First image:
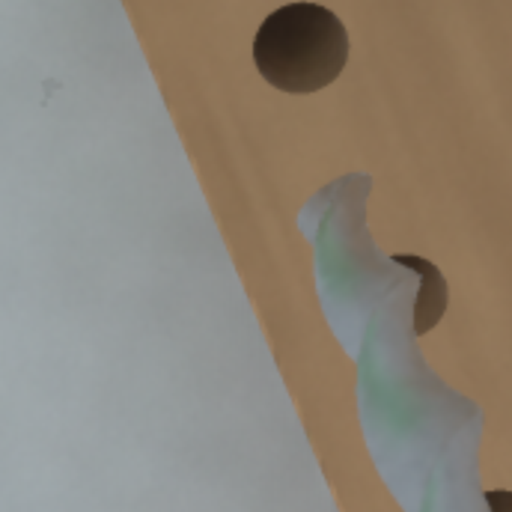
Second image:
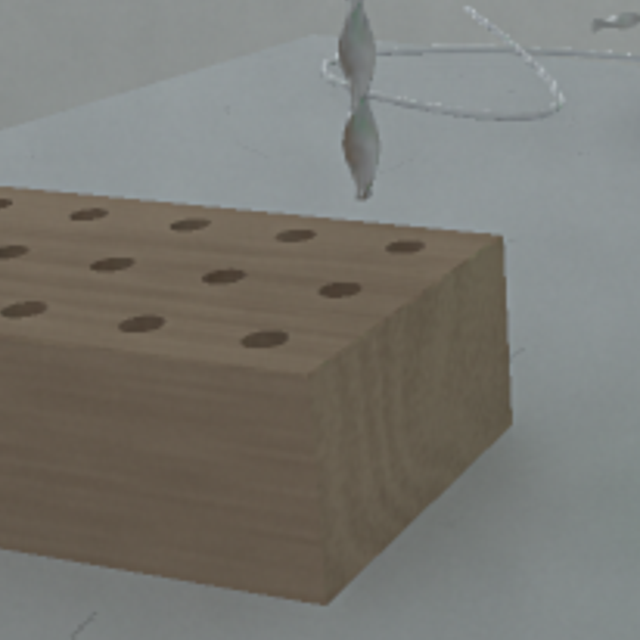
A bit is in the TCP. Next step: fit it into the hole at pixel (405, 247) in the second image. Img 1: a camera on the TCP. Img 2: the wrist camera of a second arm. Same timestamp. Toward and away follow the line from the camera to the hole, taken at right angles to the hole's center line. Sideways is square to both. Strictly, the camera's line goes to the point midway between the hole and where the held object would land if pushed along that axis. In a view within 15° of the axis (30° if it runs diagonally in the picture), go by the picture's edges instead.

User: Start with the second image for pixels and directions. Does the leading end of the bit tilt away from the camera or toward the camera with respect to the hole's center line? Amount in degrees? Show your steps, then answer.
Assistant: If it were straight, the bit would be seen about 73° from end-on
It's seen about 76° from end-on
Its rear end leans 76 - 73 = 3° away from the camera, so its leading end points toward the camera
Answer: Toward, 3°
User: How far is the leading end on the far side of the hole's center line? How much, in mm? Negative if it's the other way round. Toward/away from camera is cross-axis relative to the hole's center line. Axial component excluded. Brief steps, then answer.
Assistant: The second image: leading end at (363, 196), hole at (405, 247)
The first image: leading end at (334, 201), hole at (301, 48)
Let g be the gap along the axis, d the offset away from the second image's camera, and s the offset to the right in the second image
s ≈ -5.9 mm
In the second image it looks 8.4 mm out along the axis: 0.95 g + 0.32 d = 8.4
In the first image it looks -3.6 mm across the axis (right is positive): -0.95 d - 0.33 s = -3.6
Solving: g = 6.9 mm, d = 5.8 mm
Answer: 5.8
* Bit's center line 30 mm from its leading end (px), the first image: (436, 456)
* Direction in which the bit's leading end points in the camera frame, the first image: [0.07, -0.25, 0.97]
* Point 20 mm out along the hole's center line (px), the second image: (397, 122)
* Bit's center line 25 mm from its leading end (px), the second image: (356, 38)
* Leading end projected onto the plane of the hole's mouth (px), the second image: (366, 238)
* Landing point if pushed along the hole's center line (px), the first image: (313, 164)
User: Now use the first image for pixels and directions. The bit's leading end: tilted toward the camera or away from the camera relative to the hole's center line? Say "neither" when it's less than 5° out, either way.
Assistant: neither
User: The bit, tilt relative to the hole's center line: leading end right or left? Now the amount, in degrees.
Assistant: Right, 3°
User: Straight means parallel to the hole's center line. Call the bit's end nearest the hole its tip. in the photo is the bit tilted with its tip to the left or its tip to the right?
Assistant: right
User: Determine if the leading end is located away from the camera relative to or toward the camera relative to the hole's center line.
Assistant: Away
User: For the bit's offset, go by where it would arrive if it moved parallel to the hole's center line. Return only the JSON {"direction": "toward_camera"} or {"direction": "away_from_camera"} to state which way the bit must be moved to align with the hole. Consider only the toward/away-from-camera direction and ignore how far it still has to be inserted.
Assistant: {"direction": "toward_camera"}
